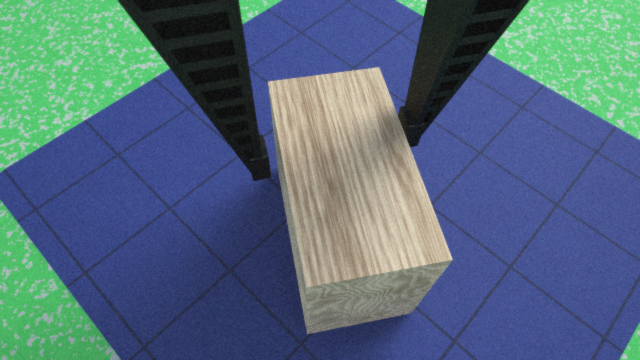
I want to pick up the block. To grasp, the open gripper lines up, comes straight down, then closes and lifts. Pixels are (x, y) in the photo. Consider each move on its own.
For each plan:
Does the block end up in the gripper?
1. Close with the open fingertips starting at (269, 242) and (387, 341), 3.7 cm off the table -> No
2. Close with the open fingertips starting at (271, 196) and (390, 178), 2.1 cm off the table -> Yes
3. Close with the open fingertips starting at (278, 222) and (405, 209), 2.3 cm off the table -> Yes
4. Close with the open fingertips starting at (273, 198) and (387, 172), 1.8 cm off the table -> Yes
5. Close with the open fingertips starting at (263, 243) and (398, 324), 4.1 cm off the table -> No
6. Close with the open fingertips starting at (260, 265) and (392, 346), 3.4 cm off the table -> No
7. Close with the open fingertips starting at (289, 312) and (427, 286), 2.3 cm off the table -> Yes
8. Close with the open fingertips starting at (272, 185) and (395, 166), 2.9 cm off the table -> Yes
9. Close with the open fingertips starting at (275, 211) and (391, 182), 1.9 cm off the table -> Yes
